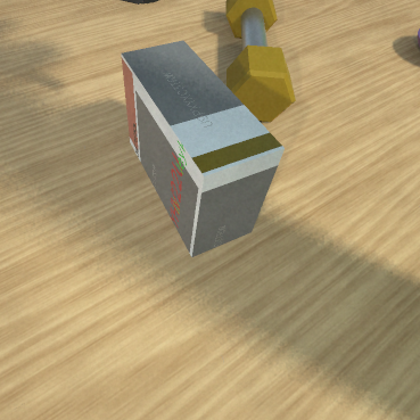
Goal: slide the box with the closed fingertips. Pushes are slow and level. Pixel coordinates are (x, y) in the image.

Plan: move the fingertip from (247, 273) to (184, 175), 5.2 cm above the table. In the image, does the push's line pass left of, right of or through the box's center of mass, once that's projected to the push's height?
Left of it

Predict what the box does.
It slides, and turns clockwise by about 10° (seen from above).
